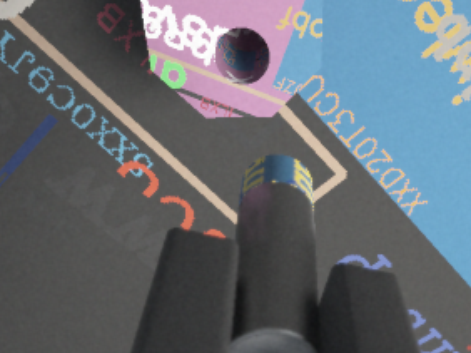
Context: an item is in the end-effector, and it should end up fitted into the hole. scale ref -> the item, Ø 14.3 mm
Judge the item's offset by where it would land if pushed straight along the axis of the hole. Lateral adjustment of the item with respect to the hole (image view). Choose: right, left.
Left
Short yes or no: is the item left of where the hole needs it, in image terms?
No
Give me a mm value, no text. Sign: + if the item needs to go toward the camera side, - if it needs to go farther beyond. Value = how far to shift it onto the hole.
1.9
